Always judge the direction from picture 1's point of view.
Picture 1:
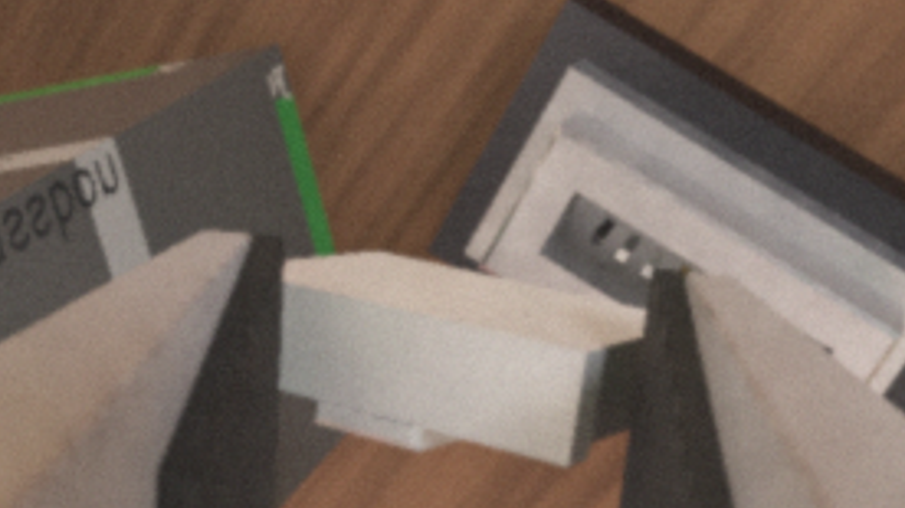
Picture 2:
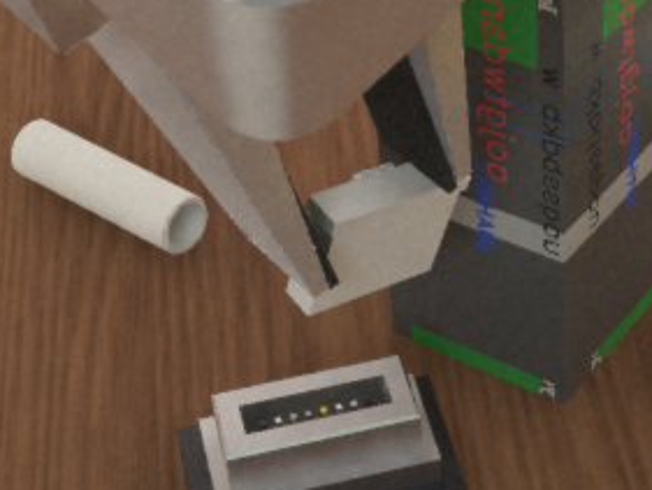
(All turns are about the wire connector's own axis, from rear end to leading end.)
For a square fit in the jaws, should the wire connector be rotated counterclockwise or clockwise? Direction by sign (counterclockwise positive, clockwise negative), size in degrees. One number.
4

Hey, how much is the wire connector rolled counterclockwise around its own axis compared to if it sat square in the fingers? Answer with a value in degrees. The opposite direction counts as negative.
-4
